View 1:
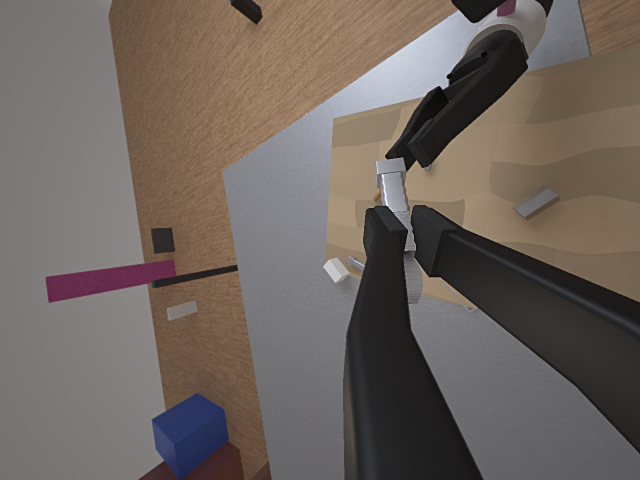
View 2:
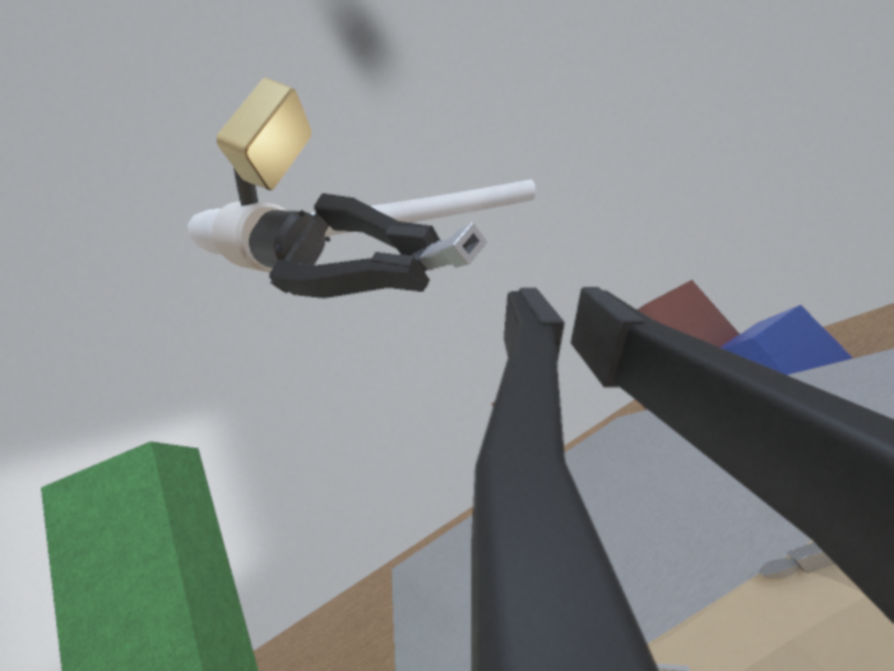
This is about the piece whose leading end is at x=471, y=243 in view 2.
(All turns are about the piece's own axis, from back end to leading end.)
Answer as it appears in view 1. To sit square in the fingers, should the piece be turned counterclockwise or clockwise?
clockwise
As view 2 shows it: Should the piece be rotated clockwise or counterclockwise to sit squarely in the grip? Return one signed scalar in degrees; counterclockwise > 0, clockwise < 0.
13
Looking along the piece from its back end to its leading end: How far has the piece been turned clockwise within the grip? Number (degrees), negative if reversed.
-13
